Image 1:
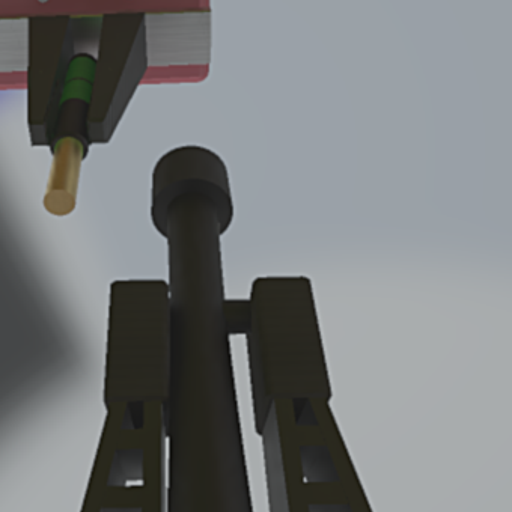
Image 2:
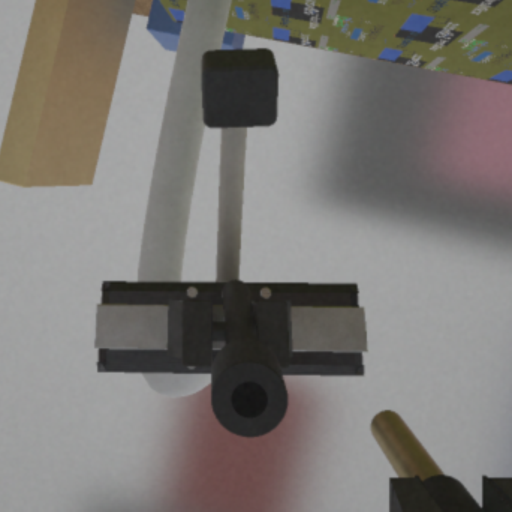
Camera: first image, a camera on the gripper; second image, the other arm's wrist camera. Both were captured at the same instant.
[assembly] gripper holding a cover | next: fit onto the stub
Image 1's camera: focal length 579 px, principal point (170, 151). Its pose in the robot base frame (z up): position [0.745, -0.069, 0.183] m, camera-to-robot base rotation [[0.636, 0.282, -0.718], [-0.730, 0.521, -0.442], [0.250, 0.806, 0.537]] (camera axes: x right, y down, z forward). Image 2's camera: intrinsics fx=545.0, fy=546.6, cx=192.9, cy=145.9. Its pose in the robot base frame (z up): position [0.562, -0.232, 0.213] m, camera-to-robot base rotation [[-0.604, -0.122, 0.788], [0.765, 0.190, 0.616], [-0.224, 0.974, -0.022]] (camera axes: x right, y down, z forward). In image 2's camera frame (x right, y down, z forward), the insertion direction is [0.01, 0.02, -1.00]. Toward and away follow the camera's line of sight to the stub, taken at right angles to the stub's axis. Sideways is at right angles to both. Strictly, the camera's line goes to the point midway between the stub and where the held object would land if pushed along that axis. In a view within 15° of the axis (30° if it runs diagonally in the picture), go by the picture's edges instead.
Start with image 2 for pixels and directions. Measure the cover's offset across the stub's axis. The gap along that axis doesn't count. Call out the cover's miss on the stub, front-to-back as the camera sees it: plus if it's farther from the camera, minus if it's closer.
-19.4 mm
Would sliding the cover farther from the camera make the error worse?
No
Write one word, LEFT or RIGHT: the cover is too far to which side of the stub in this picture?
LEFT
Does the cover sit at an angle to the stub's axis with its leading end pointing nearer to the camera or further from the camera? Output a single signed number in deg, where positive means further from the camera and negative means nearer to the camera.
-1
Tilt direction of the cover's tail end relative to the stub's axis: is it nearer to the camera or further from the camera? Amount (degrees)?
1° further
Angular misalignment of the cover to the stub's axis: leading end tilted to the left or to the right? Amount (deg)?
3° left
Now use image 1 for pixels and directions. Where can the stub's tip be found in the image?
(59, 202)
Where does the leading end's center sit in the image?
(189, 177)
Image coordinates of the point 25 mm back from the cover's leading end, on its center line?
(193, 244)
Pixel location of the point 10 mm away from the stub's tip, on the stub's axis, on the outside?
(54, 228)
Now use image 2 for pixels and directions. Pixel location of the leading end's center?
(249, 399)
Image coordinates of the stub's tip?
(387, 426)
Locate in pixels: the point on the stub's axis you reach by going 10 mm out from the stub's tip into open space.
(372, 405)
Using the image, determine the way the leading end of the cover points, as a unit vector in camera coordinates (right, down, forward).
[-0.04, 0.02, -1.00]
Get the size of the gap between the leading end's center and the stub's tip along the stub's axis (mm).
1.1
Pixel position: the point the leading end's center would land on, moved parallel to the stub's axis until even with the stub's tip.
(250, 402)
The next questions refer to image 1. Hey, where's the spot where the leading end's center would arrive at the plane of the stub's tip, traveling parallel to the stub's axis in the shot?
(189, 174)
